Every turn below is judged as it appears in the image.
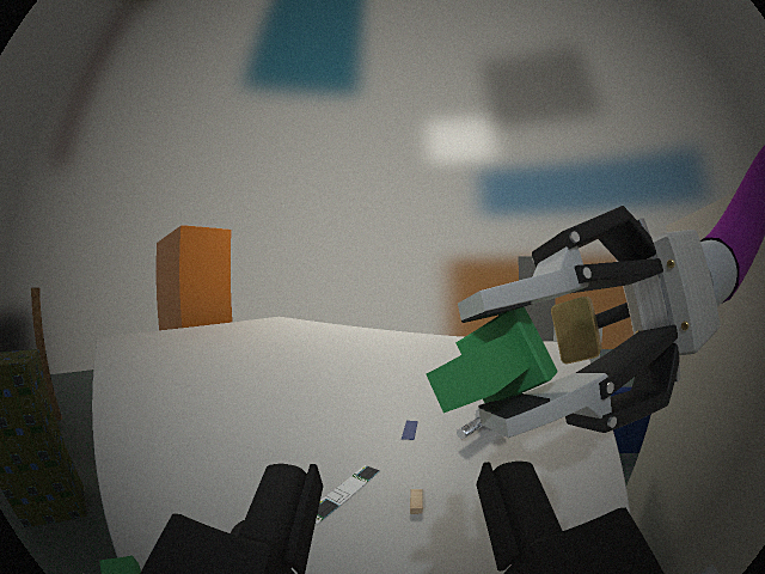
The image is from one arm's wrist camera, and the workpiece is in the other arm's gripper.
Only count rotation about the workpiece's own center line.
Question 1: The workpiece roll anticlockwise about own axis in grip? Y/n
Yes
